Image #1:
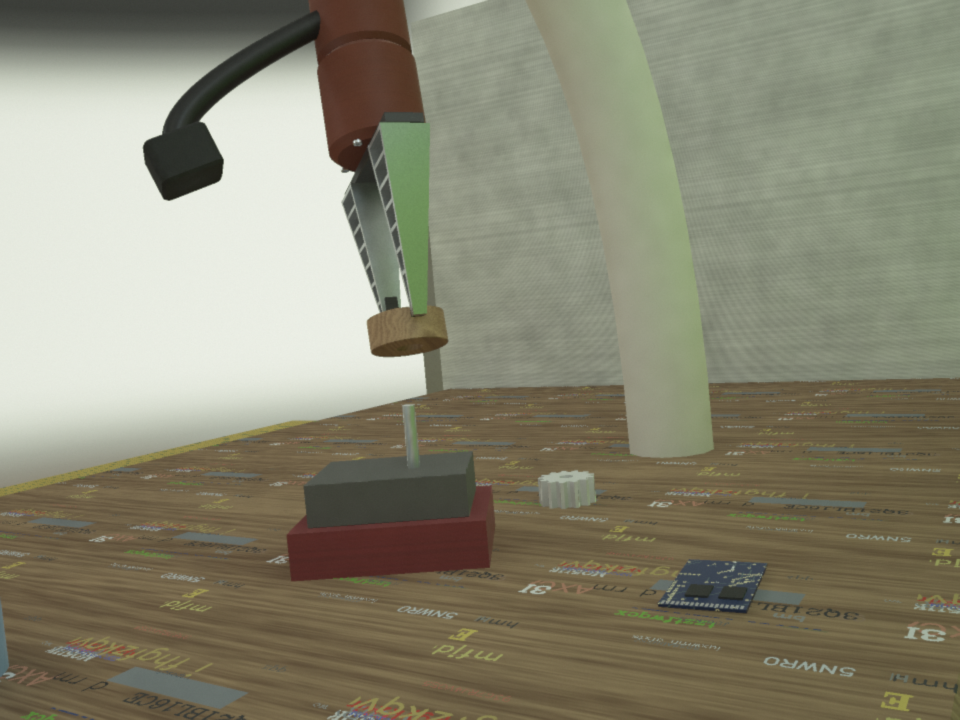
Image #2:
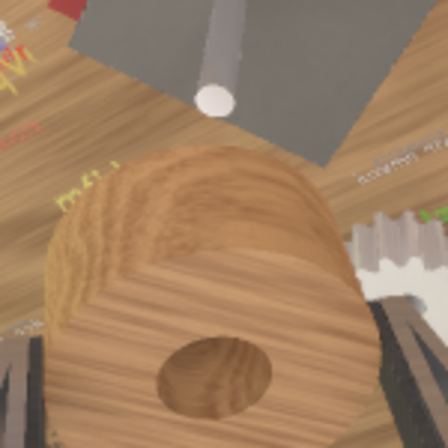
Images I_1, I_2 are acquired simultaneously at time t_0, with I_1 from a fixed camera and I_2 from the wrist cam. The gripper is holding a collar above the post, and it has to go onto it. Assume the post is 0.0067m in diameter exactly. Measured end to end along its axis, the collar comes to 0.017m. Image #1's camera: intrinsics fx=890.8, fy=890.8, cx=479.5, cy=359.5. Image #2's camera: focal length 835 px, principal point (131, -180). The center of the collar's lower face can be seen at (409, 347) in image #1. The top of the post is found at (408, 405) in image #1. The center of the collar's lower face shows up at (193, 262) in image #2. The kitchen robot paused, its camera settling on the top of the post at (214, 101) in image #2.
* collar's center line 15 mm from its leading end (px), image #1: (405, 320)
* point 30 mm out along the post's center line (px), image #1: (403, 349)
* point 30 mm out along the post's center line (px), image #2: (193, 238)
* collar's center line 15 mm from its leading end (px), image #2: (211, 362)
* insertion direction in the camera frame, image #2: [0.19, -0.33, 0.92]
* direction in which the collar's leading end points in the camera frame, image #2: [-0.08, -0.35, 0.93]
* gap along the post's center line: 30.6 mm
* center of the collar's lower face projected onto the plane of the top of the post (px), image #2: (214, 119)
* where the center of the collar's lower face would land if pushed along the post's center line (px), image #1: (415, 404)
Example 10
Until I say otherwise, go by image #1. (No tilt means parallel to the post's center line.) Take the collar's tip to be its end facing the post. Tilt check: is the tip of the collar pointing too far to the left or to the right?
right
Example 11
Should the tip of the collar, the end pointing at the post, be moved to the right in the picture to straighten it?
No
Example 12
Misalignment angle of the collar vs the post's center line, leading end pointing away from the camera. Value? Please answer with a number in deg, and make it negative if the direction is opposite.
-15
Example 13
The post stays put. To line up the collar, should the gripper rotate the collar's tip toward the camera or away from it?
Rotate the tip 15° away from the camera.
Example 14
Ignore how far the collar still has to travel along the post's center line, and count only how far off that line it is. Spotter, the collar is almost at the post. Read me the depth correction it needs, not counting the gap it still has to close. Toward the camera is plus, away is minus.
+1.1 mm
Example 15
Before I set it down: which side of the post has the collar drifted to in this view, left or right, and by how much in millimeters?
Right, 3.7 millimeters
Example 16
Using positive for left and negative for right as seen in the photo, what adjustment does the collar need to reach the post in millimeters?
+3.7 mm
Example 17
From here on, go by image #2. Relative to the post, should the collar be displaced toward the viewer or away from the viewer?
Toward the viewer
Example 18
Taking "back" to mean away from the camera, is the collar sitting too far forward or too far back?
too far back
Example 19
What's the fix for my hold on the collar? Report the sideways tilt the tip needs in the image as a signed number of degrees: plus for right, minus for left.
16°
